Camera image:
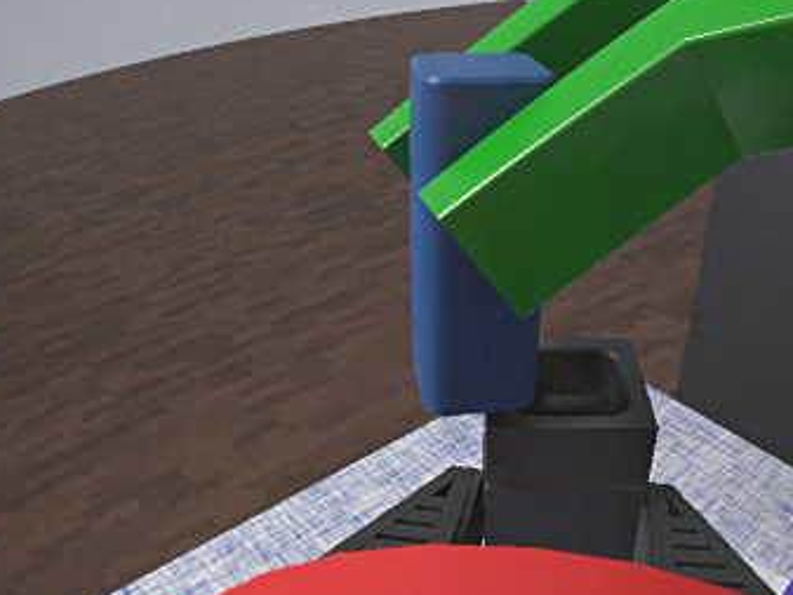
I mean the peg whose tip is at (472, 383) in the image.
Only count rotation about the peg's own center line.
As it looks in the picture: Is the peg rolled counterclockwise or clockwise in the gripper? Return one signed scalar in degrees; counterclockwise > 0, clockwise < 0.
-9

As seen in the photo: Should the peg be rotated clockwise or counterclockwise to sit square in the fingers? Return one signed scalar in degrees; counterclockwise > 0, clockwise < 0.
9

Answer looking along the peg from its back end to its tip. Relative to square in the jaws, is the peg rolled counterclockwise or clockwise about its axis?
Clockwise
